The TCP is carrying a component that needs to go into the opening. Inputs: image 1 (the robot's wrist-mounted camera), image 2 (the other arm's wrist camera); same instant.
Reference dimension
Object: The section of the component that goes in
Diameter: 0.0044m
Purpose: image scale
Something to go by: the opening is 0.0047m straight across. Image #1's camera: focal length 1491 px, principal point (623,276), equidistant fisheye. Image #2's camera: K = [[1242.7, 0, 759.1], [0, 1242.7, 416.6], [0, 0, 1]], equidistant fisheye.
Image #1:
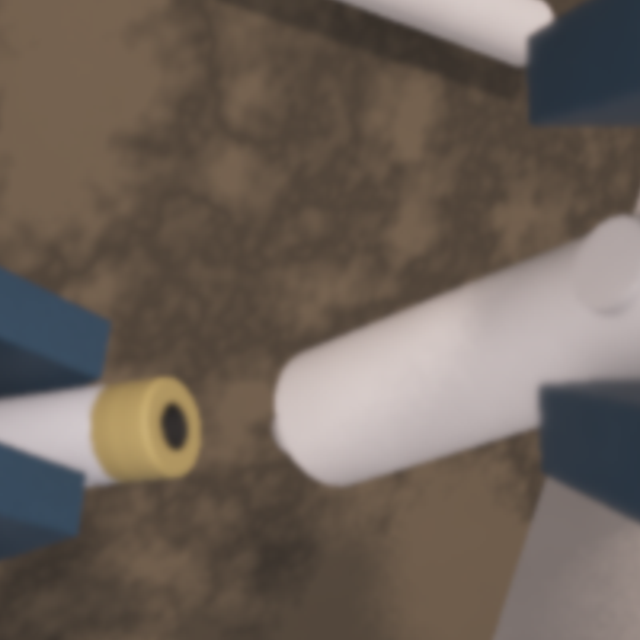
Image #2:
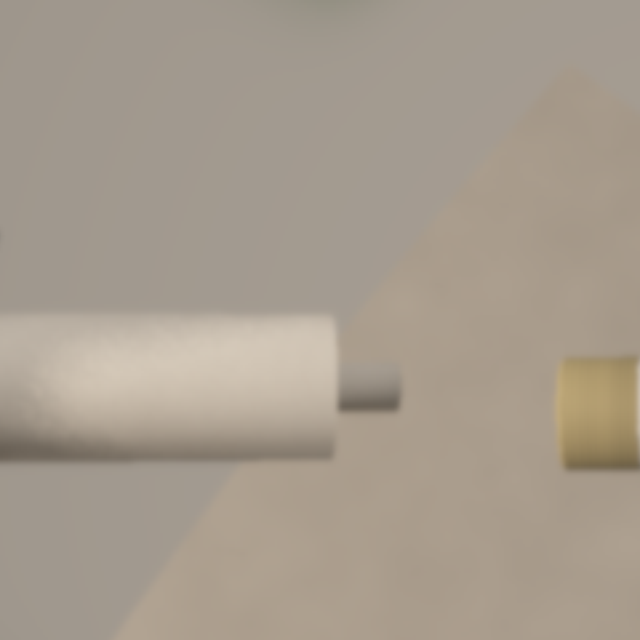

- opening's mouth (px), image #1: (174,426)
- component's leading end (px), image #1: (290,431)
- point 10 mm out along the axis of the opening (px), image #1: (257,416)
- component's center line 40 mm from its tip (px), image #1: (611,315)
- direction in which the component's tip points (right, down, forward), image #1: [-0.76, 0.29, 0.58]
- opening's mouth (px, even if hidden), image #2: (562,414)
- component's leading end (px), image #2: (397,387)
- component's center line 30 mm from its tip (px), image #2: (66,387)
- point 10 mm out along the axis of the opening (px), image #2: (452,415)
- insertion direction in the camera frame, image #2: [1.00, -0.01, 0.06]
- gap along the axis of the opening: 14.8 mm
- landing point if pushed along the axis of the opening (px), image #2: (560,384)
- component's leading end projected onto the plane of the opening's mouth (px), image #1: (163,445)
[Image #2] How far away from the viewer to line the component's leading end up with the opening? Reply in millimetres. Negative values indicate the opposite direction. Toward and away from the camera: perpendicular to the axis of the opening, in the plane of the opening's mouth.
1.3
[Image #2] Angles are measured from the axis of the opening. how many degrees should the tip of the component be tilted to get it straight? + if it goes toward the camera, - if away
+22°
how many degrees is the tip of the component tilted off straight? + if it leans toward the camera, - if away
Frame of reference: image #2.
-22°
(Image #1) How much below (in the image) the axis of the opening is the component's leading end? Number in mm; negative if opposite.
1.8
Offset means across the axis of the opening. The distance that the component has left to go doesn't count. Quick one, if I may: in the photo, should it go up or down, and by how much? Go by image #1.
Up, 1.8 mm
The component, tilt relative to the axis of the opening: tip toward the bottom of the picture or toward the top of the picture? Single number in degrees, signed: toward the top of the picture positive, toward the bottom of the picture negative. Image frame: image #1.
-9
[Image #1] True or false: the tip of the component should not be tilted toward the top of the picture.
False
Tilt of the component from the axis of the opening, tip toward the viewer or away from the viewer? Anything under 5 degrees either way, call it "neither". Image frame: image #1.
away
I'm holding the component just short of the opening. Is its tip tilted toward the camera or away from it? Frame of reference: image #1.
Away from the camera.
